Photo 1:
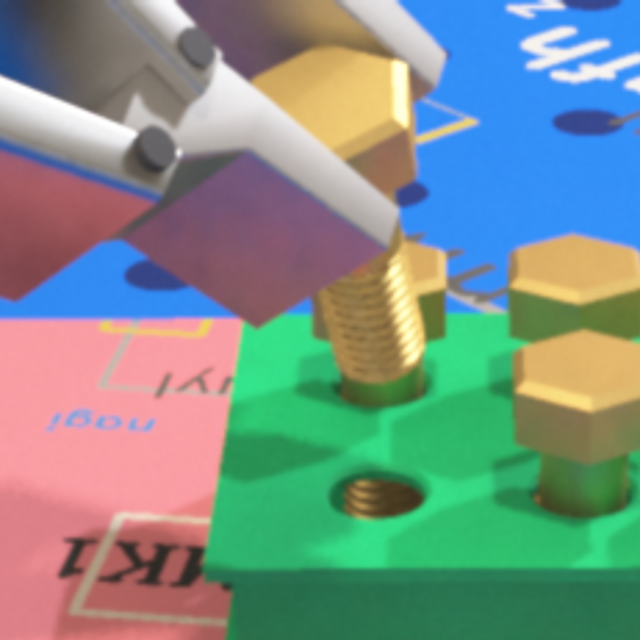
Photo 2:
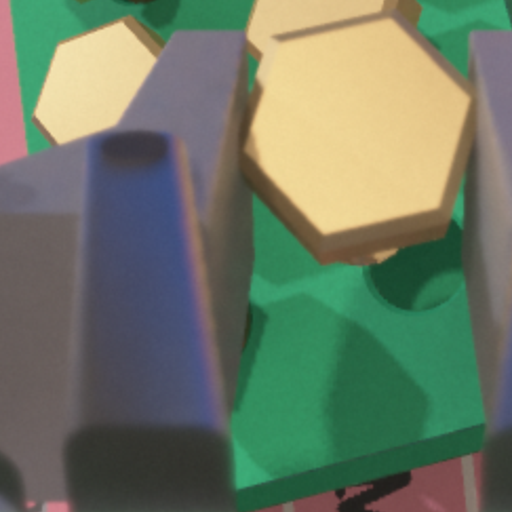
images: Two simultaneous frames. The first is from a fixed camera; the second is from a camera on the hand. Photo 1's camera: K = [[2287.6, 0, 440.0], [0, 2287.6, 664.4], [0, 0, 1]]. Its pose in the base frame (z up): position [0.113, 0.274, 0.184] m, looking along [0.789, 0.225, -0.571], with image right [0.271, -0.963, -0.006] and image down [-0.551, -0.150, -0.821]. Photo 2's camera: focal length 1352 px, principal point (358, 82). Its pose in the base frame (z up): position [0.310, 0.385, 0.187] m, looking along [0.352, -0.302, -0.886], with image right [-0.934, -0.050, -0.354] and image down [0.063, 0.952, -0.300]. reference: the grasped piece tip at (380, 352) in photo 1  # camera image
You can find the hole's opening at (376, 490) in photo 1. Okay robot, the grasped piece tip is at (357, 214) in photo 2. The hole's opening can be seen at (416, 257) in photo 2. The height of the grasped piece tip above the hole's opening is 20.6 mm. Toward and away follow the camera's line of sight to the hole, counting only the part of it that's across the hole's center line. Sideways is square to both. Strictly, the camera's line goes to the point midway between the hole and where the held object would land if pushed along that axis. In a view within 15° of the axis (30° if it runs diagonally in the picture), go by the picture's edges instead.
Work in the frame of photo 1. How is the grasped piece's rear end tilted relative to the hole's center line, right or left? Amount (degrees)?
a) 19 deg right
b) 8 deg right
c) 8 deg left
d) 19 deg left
c
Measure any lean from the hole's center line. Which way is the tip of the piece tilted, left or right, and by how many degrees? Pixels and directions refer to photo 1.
Right, 8 degrees
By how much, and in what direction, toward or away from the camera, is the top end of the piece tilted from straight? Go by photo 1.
19° toward the camera
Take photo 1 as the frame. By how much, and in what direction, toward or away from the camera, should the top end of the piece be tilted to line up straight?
19° away from the camera
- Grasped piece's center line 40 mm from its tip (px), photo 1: (325, 111)
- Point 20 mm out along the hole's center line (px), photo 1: (373, 355)
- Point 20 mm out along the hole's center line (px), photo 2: (359, 224)
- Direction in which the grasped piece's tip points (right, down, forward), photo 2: [0.00, 0.27, 0.96]
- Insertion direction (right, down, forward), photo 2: [0.35, 0.30, 0.89]
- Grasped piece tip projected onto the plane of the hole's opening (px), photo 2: (416, 249)
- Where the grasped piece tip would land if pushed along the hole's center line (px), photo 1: (383, 491)
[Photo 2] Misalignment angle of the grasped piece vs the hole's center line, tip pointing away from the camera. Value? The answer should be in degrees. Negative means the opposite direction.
19
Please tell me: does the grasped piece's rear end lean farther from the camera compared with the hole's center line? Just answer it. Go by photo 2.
No
